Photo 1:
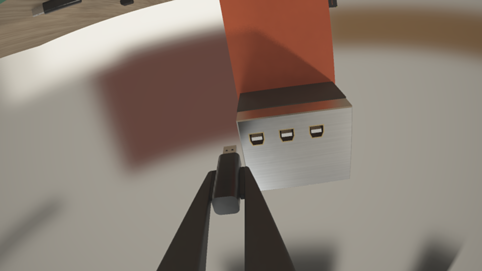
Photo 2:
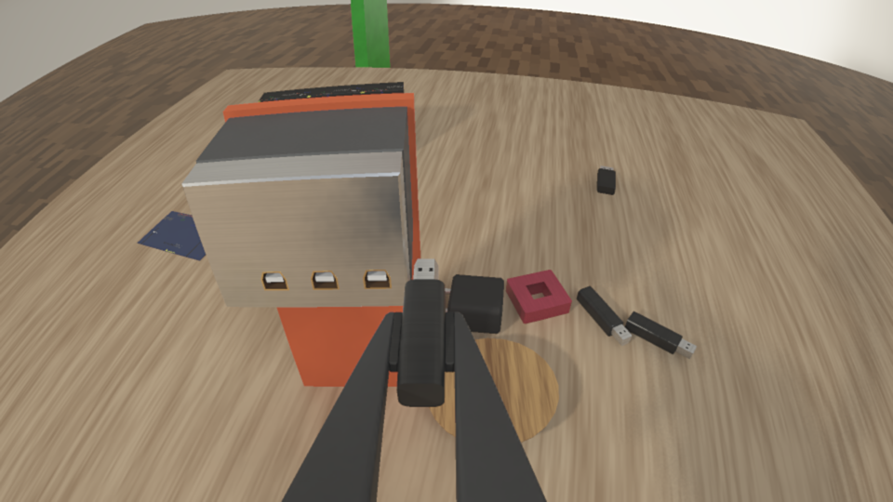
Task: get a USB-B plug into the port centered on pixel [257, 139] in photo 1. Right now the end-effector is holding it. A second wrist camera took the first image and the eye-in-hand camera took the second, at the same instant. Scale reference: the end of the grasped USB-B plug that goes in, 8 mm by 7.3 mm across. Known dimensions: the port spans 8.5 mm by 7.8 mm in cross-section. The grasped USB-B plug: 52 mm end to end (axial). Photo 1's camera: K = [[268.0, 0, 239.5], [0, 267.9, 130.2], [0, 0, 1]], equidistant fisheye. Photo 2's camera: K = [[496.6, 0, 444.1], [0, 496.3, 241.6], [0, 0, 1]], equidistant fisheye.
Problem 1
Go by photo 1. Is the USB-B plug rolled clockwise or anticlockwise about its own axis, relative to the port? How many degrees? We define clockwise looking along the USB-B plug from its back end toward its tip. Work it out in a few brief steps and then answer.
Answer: Across its tip, its midline runs from (224, 151) to (237, 149)
Matched to the port, that would run from (224, 151) to (237, 149)
So it's rolled about 0°
So: 0°
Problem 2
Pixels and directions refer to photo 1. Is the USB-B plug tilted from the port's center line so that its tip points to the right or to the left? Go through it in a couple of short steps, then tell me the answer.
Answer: Tip at (231, 150)
50 mm back along its center line: (225, 203)
If it were straight, that would be at (222, 204)
The difference has a component of 3.6 px to the right
At about 2.1 px/mm, that's 3.6 / 2.1 = 1.7 mm
Its back end leans asin(1.7 / 50) = 2° that way, so its tip points to the left
So: Left
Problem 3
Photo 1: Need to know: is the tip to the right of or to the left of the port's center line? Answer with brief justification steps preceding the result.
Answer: Tip at (231, 150), port at (257, 139)
Gap along the axis ≈ 0.3 mm
Pushed straight in, it lands at (231, 150)
Its miss has a component of 24.8 px to the left
Scale that way ≈ 1.61 px/mm
Offset = 24.8 / 1.61 = 15.4 mm
So: Left
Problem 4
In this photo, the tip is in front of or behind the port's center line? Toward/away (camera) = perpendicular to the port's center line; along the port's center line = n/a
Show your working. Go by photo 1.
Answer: Photo 1: tip at (231, 150), port at (257, 139)
Photo 2: tip at (426, 266), port at (376, 279)
Let g be the gap along the axis, d the offset away from photo 1's camera, and s the offset to the right in photo 1
s ≈ -15.4 mm
In photo 1 it looks 7.2 mm out along the axis: 0.48 g + 0.87 d + 0.09 s = 7.2
In photo 2 it looks -6.0 mm out along the axis: 0.68 g - 0.73 d - 0.05 s = -6.0
Solving: g = 0.4 mm, d = 9.6 mm
So: Behind
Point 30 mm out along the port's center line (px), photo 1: (256, 166)
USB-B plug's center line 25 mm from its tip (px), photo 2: (424, 321)
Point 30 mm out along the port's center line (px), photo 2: (370, 346)
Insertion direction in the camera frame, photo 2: [-0.03, -0.62, 0.79]
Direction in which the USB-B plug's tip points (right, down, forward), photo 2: [0.00, -0.62, 0.78]
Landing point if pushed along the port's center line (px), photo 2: (426, 265)
